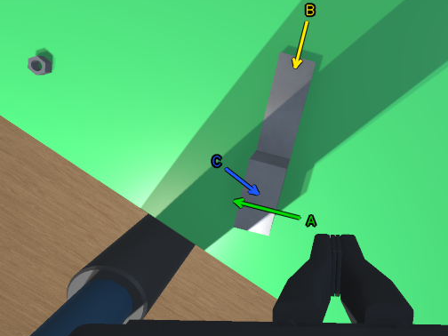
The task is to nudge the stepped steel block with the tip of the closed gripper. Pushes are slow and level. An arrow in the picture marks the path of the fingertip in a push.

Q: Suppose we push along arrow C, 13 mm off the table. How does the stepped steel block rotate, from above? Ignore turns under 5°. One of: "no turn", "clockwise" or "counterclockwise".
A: counterclockwise
